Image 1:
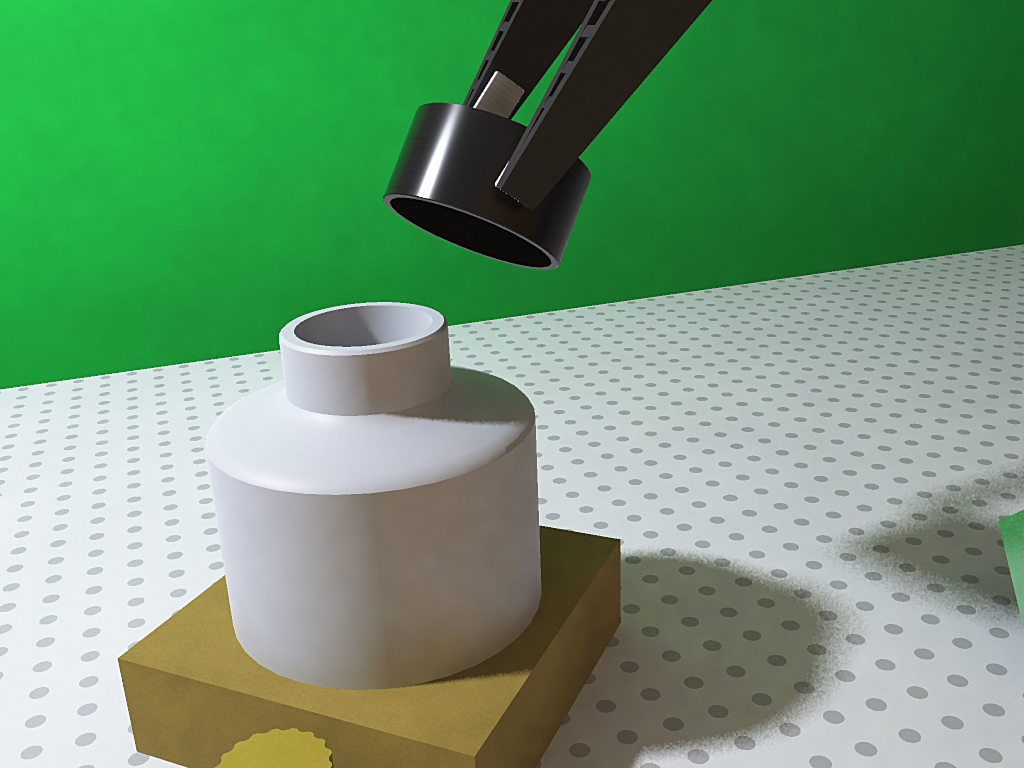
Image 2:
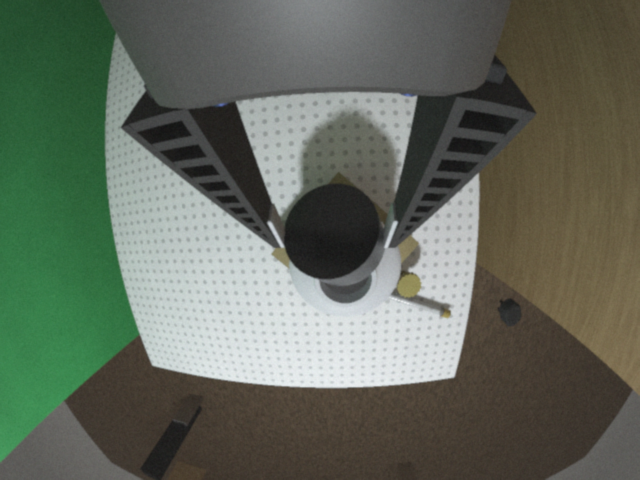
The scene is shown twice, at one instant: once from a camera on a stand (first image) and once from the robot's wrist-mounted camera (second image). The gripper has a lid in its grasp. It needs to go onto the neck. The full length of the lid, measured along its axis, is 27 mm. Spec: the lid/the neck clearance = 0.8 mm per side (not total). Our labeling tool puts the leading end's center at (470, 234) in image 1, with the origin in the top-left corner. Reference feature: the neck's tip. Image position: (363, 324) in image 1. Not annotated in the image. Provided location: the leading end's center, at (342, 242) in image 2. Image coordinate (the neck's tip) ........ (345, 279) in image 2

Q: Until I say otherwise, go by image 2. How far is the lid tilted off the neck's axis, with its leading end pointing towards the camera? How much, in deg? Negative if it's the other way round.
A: -30.0

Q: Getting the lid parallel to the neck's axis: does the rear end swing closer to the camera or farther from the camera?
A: farther

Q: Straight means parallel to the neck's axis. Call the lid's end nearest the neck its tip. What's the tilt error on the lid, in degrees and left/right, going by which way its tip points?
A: 15.1° right

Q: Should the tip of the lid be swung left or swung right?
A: It should be swung left.

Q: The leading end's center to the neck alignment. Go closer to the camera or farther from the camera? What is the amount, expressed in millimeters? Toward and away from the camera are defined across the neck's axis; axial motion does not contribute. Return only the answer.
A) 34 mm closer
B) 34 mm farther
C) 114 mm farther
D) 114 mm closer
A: B

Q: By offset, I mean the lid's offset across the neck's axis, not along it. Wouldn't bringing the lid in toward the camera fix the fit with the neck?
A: No

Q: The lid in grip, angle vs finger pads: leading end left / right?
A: right

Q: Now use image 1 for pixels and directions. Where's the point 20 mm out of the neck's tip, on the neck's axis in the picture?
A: (357, 256)

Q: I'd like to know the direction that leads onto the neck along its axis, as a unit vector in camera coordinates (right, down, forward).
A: [0.04, 0.94, 0.35]

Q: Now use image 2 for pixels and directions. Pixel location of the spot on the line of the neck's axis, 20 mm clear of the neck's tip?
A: (345, 290)

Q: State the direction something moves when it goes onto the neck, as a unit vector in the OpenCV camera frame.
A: [0.09, -0.22, 0.97]

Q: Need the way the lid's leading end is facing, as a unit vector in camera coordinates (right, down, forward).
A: [0.35, 0.28, 0.89]

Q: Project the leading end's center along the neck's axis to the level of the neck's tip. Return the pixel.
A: (342, 235)

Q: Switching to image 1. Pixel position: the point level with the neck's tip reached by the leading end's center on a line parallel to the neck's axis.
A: (474, 308)
